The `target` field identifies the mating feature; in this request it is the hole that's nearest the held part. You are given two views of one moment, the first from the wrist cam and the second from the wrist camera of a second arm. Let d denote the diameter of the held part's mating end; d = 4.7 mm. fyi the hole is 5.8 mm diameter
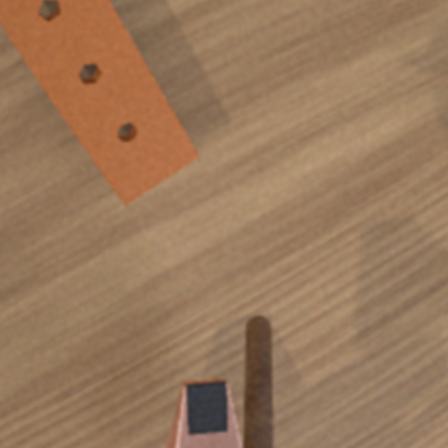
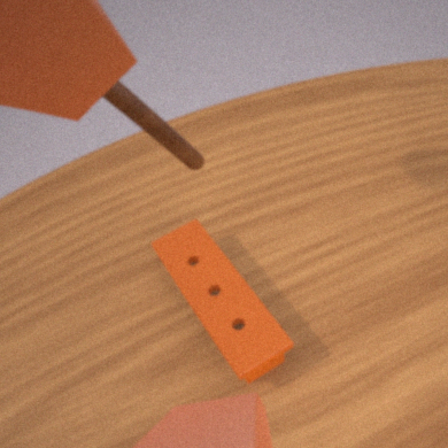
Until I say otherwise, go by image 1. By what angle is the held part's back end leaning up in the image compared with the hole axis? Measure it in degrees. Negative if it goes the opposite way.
-8.7

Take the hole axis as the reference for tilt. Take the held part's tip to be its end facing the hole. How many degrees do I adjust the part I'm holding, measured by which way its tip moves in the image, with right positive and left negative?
-25.3°

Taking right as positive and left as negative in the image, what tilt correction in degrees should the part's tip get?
-25.3°
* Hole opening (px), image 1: (127, 132)
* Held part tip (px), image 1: (258, 318)
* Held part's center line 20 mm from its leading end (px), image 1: (258, 413)
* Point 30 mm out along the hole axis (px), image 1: (162, 182)
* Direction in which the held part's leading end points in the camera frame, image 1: [0.01, -0.67, 0.74]
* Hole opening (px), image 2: (238, 324)
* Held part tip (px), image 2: (200, 165)
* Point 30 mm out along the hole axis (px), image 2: (228, 283)
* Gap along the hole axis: 83.5 mm
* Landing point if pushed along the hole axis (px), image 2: (237, 324)
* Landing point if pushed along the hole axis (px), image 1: (126, 132)
